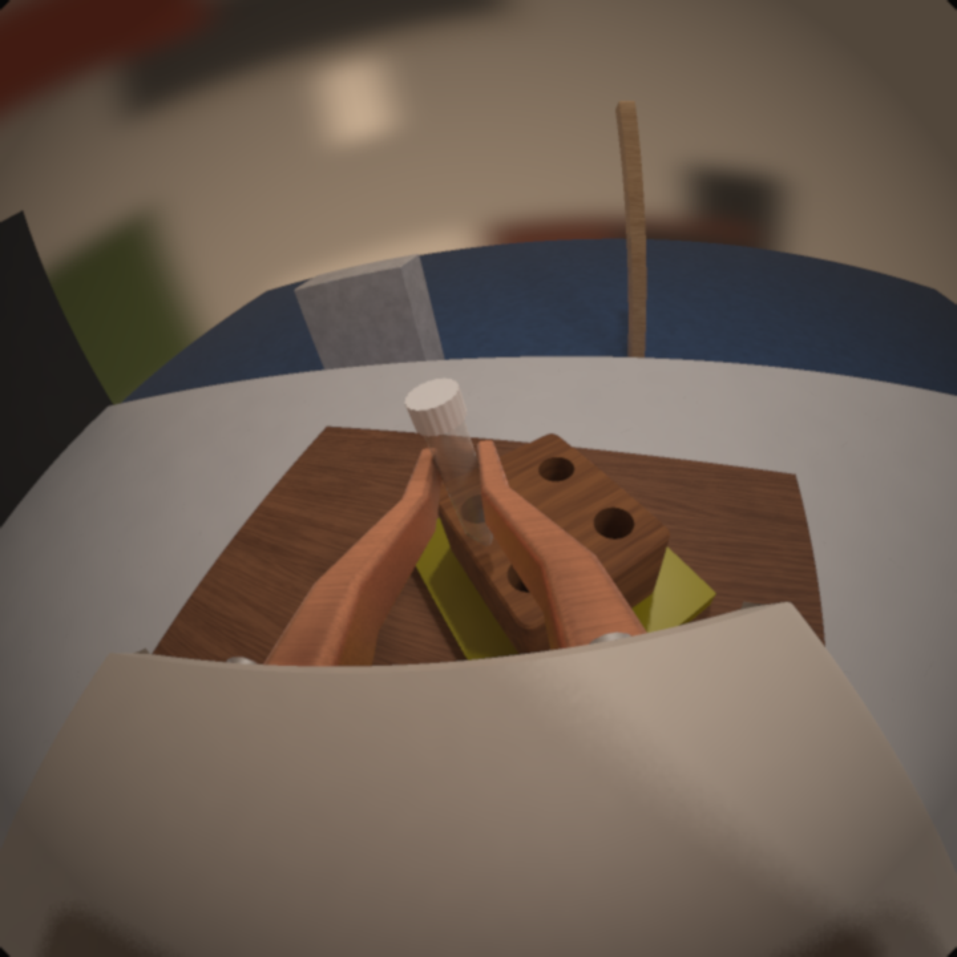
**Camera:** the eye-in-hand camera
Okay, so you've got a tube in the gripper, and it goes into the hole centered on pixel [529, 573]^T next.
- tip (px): (487, 542)
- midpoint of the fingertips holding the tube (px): (459, 462)
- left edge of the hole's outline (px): (507, 577)
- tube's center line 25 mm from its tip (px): (468, 491)
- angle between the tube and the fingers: 74°
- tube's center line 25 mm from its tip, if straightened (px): (474, 490)
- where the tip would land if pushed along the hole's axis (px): (489, 550)
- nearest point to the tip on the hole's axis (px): (528, 565)
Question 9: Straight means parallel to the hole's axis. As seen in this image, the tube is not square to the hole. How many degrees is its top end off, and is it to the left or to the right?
4 degrees, to the left
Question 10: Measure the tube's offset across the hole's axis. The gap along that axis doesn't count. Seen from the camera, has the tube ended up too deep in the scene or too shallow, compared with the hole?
Too deep
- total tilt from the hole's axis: 4°
